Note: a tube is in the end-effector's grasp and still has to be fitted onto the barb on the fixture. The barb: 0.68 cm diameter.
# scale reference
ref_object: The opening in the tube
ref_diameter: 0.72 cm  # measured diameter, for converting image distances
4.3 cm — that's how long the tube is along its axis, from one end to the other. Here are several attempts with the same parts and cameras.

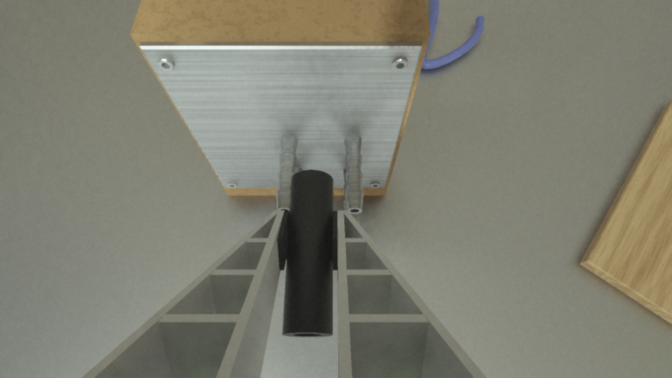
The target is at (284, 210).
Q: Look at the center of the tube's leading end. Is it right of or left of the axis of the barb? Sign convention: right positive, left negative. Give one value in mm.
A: 8.4
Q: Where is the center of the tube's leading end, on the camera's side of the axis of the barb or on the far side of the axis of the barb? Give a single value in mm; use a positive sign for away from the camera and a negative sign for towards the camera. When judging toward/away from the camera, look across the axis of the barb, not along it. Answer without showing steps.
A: -25.6
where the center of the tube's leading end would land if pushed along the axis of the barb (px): (312, 178)
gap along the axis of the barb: 0.1 mm

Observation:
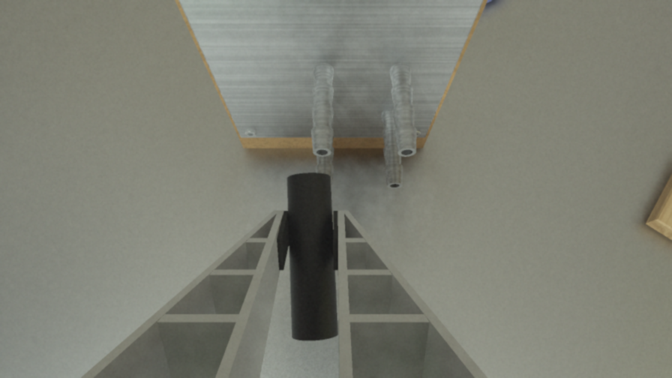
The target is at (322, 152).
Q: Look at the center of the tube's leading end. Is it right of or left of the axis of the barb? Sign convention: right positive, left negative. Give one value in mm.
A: -3.7
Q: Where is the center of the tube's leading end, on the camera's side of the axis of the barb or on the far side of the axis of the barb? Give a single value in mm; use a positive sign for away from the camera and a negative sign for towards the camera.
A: 0.3
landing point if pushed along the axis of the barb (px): (309, 152)
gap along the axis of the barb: 7.8 mm

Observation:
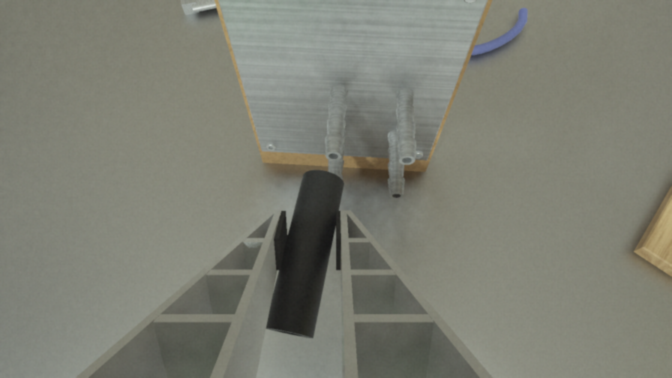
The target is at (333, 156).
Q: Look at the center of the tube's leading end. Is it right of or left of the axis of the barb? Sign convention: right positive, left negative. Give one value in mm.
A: -2.4
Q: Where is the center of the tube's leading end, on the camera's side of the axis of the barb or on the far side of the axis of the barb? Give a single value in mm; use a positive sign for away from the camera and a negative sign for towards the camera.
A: -10.1
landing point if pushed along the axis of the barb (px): (327, 137)
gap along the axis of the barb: 15.5 mm

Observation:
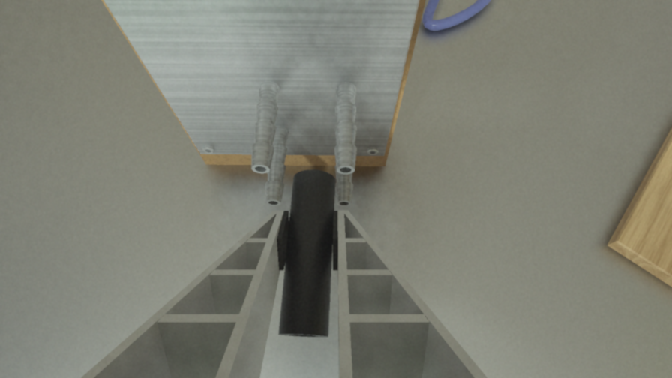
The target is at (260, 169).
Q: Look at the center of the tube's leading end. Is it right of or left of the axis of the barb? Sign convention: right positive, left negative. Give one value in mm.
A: 15.8
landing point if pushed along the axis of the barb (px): (314, 173)
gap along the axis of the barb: 1.9 mm

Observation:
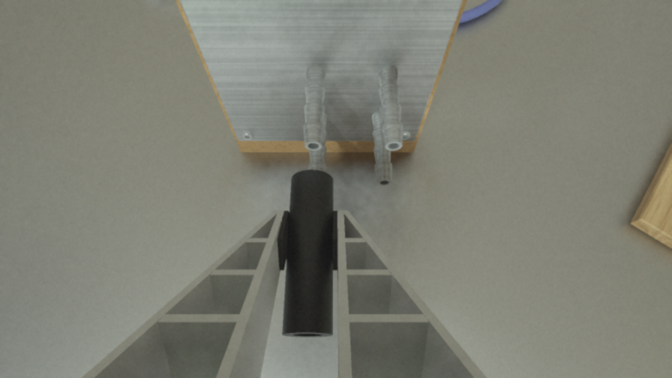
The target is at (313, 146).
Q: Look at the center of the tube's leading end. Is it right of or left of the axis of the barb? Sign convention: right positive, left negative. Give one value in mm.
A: 0.0
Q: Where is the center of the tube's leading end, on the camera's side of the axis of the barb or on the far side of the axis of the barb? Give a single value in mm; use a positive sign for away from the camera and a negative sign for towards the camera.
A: 0.0
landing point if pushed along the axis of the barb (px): (313, 146)
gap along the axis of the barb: 11.5 mm

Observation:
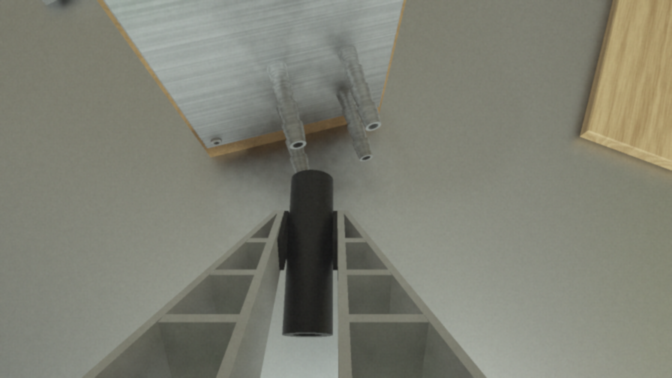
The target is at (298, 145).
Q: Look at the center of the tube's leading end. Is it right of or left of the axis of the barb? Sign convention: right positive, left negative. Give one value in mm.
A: 1.4
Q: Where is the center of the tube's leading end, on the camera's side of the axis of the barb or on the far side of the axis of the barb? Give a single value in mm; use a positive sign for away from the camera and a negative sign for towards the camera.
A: -2.7
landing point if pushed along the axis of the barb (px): (301, 140)
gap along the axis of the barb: 13.4 mm

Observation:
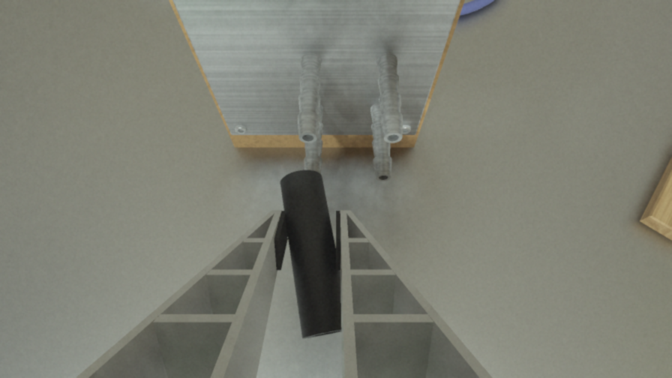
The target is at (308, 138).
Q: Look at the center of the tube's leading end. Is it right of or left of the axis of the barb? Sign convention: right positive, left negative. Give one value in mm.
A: -1.5
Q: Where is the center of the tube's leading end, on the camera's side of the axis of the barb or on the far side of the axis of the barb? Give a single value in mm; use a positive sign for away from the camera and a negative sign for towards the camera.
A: 6.2
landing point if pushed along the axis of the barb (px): (302, 149)
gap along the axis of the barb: 10.4 mm

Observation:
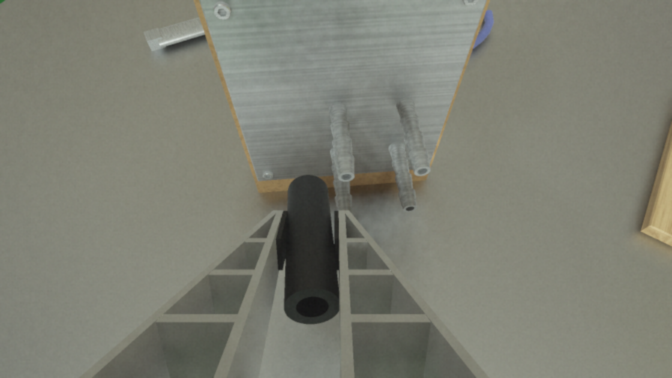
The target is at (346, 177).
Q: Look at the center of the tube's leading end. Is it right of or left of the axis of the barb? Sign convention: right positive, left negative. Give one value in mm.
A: -12.5
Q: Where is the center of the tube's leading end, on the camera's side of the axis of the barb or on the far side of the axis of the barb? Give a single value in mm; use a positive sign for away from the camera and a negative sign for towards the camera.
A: -1.7
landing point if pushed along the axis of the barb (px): (307, 177)
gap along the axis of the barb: 5.0 mm
